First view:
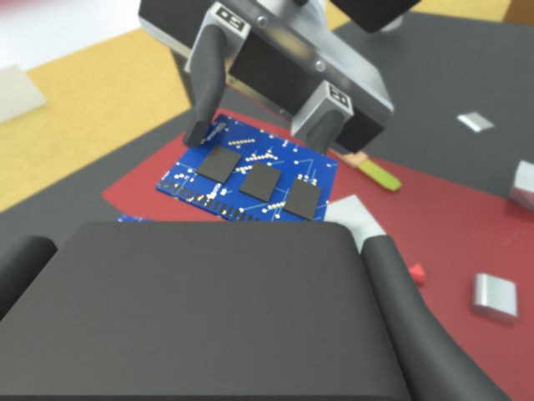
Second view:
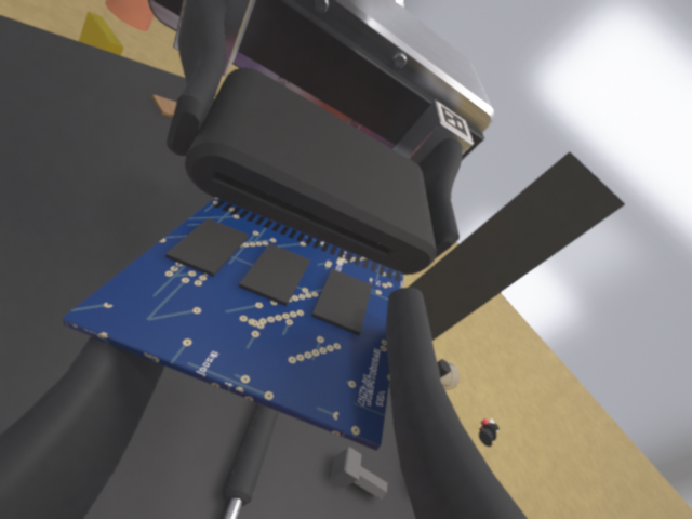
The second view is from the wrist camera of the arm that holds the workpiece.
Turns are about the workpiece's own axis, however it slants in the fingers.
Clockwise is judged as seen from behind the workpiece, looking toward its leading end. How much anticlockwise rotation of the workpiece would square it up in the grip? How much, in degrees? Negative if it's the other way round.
19

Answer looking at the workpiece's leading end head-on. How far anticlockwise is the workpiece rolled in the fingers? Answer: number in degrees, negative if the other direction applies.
19

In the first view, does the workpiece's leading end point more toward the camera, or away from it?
Toward

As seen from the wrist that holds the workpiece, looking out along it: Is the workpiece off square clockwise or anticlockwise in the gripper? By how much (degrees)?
Clockwise, 19°

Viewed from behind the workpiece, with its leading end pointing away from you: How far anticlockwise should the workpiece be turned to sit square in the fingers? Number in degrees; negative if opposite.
19
